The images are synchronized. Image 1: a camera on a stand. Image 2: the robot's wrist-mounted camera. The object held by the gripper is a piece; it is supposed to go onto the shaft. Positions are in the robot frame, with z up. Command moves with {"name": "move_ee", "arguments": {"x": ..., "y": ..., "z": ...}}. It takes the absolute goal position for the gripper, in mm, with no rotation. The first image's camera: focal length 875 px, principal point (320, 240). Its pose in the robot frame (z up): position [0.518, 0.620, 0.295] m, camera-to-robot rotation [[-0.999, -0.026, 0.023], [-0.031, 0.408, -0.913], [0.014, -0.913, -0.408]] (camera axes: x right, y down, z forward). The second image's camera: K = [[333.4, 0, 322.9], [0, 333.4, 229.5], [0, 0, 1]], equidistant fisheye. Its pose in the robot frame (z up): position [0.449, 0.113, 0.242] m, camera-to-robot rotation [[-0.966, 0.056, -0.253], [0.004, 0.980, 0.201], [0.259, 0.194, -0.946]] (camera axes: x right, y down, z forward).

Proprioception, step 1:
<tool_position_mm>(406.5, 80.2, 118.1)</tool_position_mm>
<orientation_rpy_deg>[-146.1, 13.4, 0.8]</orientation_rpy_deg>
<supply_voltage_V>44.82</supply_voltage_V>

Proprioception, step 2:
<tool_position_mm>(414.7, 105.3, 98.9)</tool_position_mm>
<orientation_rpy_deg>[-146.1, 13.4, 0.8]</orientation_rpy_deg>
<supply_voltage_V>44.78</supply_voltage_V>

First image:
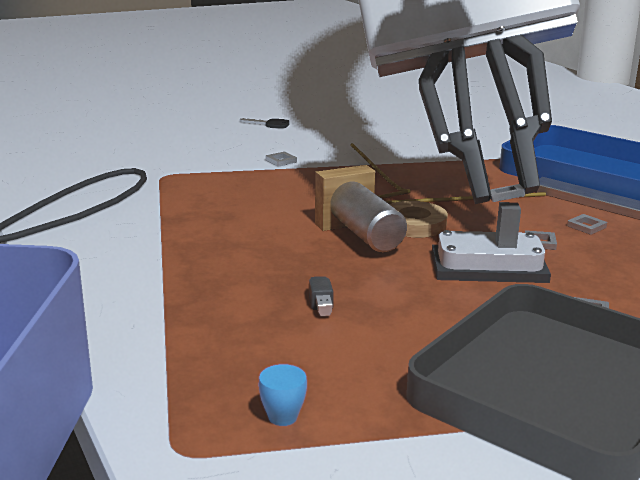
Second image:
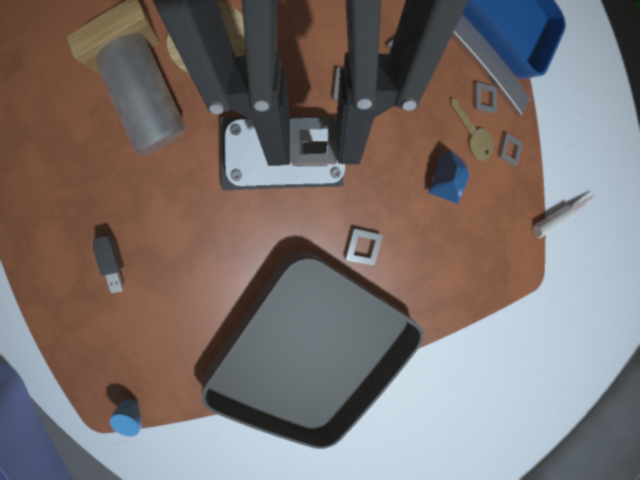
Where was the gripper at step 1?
(406.5, 80.2, 118.1)
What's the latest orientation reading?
[-146.1, 13.4, 0.8]
